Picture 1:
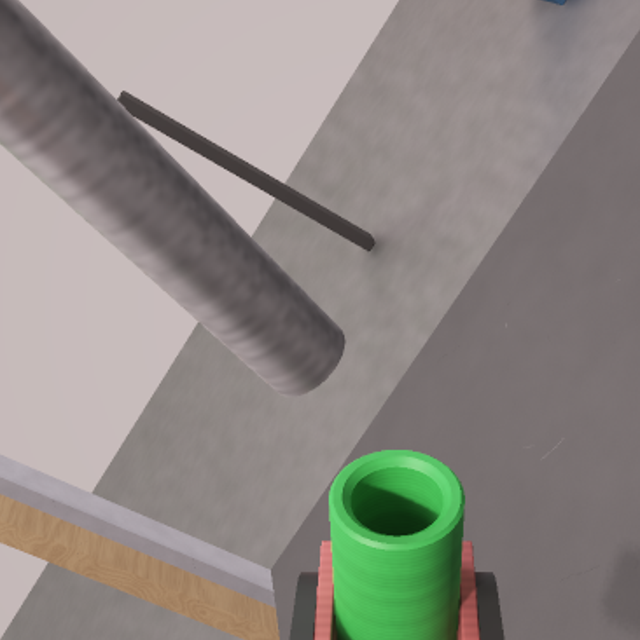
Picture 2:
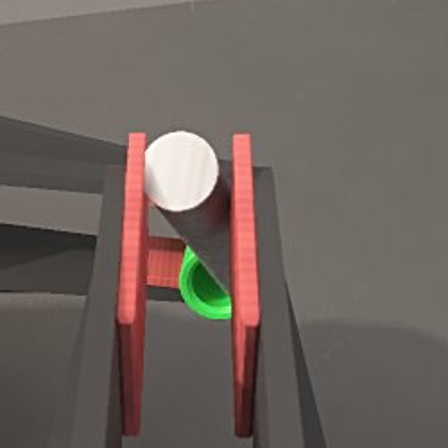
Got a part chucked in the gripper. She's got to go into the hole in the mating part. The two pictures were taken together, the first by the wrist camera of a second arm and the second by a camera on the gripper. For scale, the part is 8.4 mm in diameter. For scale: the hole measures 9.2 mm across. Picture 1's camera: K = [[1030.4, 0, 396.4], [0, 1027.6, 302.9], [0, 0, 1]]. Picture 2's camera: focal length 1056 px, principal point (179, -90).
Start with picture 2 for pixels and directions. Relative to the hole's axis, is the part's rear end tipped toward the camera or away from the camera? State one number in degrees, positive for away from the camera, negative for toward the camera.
-32.5
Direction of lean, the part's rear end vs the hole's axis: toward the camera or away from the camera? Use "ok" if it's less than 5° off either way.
Toward
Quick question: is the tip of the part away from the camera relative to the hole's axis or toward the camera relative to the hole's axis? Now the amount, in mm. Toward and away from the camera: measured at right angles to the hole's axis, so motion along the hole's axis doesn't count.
8.4 mm toward
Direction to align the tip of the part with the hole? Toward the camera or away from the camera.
Away
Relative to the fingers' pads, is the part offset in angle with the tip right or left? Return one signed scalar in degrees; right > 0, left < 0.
9.3
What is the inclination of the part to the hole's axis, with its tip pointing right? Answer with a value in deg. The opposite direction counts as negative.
8.3
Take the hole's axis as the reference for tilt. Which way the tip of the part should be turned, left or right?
It should be turned to the left.
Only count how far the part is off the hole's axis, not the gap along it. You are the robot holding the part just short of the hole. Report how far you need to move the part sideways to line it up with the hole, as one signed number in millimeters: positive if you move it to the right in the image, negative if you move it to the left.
-4.3 mm
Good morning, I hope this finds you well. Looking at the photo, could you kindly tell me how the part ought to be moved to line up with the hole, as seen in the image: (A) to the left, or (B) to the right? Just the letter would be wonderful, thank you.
A
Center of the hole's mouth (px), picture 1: (396, 494)
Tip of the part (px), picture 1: (307, 359)
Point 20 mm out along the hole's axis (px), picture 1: (396, 333)
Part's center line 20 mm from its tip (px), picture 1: (164, 222)
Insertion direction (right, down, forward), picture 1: [0.00, 0.81, 0.59]
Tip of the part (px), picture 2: (245, 274)
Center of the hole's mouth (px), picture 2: (217, 284)
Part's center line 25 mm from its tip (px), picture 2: (224, 242)
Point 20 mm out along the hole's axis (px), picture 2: (209, 340)
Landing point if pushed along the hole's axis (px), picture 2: (248, 240)
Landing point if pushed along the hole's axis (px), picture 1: (314, 462)
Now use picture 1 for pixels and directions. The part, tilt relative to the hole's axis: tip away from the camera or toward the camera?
Away
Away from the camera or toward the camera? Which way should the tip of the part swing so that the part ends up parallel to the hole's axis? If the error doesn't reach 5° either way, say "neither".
Toward
